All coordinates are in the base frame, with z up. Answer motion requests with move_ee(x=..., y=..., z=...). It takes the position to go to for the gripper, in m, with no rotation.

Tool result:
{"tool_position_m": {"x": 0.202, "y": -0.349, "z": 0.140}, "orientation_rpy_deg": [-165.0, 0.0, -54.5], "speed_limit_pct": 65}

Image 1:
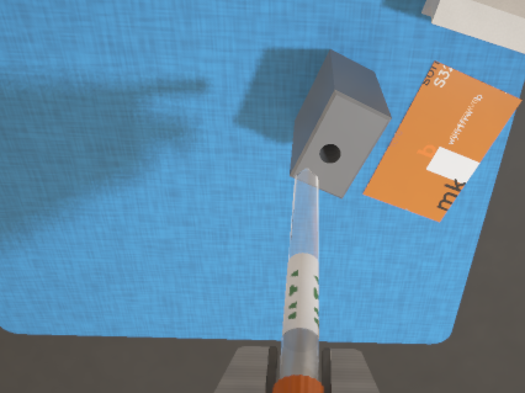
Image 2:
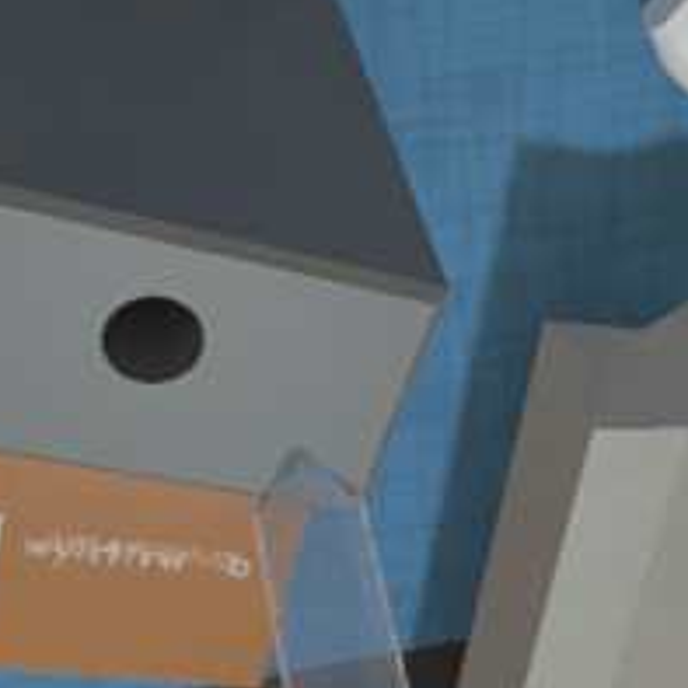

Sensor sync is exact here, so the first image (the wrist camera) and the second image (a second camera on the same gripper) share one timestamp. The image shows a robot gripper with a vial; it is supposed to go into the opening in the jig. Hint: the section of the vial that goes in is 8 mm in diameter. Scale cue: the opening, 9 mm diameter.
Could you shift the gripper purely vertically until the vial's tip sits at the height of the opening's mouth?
move_ee(x=0.202, y=-0.349, z=0.107)

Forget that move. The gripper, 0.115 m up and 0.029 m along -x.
move_ee(x=0.173, y=-0.349, z=0.255)
